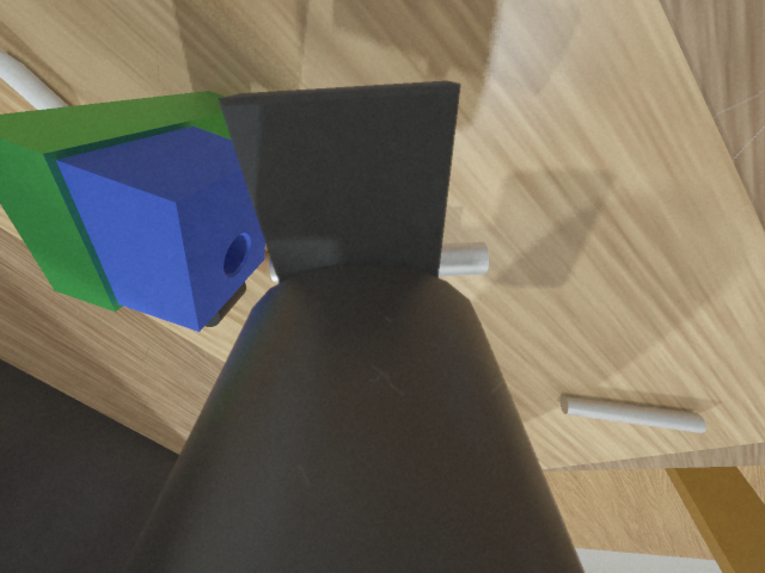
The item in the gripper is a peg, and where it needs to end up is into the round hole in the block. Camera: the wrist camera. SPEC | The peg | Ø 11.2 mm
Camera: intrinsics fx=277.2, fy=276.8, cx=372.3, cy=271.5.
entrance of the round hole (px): (238, 255)
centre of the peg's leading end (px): (275, 266)
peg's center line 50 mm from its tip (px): (418, 260)
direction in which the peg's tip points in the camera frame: [-1.00, 0.04, 0.03]
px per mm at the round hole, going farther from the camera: 1.4
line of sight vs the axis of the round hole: 66°
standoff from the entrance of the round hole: 11.2 mm
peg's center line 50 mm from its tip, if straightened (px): (409, 314)
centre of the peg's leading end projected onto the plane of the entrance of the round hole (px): (245, 256)

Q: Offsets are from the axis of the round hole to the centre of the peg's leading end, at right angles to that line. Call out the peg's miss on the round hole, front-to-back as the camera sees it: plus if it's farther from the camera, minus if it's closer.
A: +5.4 mm

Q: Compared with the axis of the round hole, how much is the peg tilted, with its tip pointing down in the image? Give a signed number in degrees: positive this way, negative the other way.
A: 21

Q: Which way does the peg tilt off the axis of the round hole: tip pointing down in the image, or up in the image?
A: down

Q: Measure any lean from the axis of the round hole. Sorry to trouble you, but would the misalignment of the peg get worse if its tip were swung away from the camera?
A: Yes

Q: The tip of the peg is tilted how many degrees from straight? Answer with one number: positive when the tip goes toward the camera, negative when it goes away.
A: -6°
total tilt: 22°
